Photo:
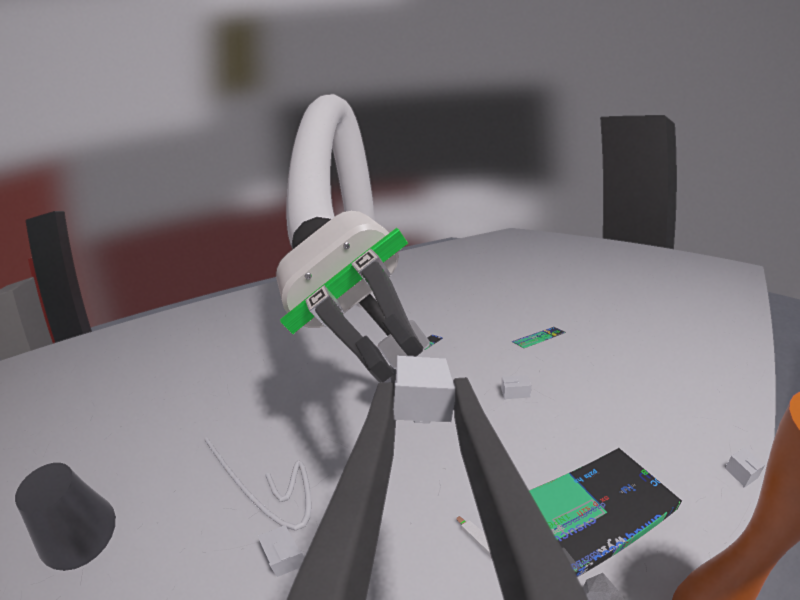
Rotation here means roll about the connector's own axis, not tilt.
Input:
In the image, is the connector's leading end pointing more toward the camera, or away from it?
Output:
Away
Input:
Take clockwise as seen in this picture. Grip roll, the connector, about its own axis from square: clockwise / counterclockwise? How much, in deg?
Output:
8.7° clockwise
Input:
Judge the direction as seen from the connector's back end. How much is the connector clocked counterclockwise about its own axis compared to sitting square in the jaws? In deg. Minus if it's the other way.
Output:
-8.7
